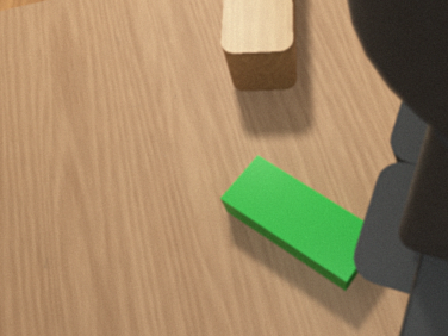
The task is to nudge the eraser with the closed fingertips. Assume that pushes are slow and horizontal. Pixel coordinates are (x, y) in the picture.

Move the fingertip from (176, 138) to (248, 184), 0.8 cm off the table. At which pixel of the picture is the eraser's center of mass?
(300, 221)

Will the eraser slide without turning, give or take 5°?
Yes.
